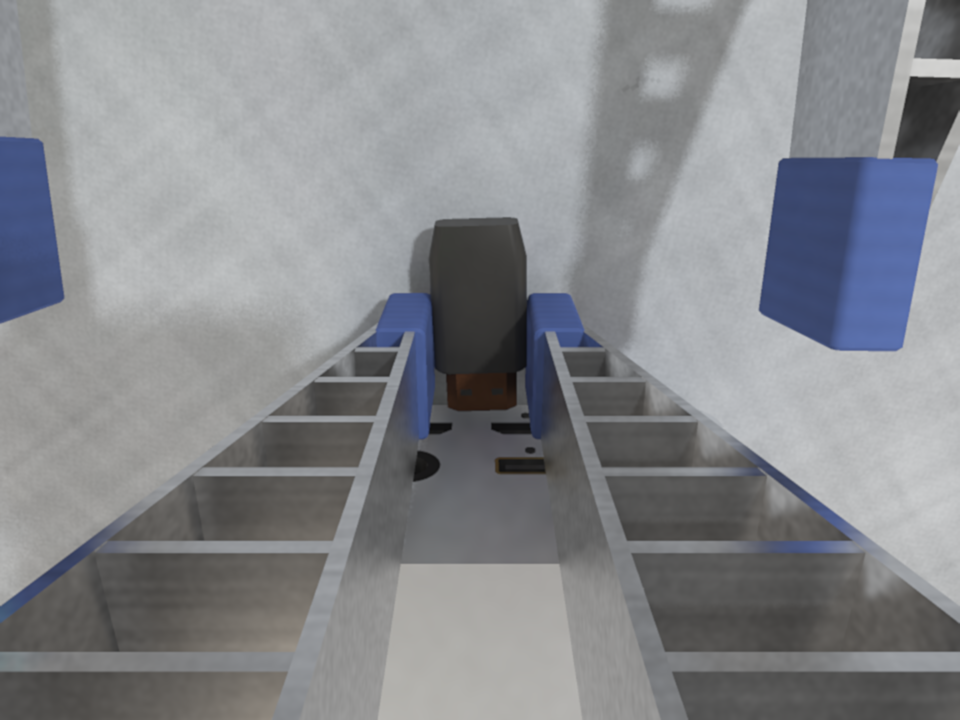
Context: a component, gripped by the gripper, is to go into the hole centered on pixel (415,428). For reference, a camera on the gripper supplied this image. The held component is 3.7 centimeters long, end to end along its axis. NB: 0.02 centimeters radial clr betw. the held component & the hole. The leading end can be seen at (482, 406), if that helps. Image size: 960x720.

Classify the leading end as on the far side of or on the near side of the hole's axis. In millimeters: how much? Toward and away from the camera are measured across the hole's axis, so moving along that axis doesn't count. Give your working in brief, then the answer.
Leading end at (482, 406), hole at (415, 428)
Gap along the axis ≈ 3.7 mm
Pushed straight in, it lands at (482, 422)
Its miss has a component of 4.2 px to the far side
Scale that way ≈ 2.29 px/mm
Offset = 4.2 / 2.29 = 1.8 mm
Answer: 1.8 mm to the far side

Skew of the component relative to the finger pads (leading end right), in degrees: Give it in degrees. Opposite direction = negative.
2

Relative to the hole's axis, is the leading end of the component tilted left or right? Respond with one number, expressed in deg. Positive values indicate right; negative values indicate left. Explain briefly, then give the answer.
Leading end at (482, 406)
30 mm back along its center line: (477, 261)
If it were straight, that would be at (482, 261)
The difference has a component of 4.8 px left
At about 5.38 px/mm, that's 4.8 / 5.38 = 0.9 mm
Its rear end leans asin(0.9 / 30) = 2° that way, so its leading end points right
Answer: 2
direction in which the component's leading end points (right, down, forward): [0.03, 0.92, 0.38]
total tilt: 2°
